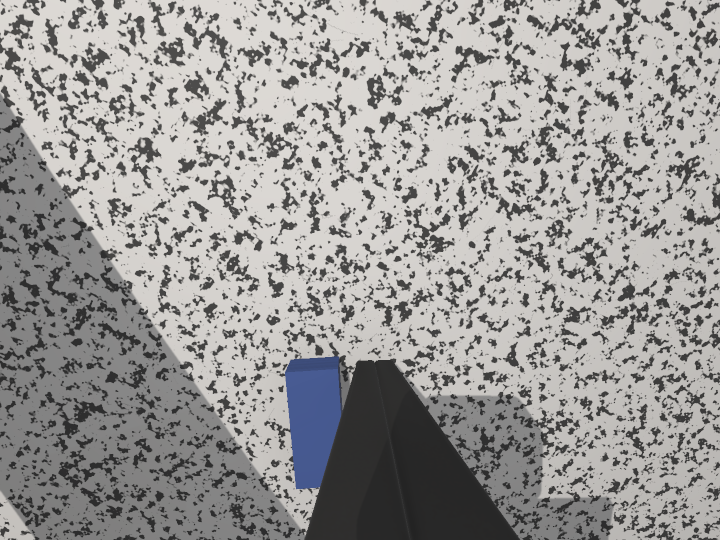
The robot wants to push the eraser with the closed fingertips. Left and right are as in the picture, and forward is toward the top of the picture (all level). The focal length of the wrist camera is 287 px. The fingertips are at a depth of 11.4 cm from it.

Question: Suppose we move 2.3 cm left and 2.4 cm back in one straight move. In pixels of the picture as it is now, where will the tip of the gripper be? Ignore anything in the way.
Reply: (317, 423)

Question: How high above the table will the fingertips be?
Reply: 0.6 cm

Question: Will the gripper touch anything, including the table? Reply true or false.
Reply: true
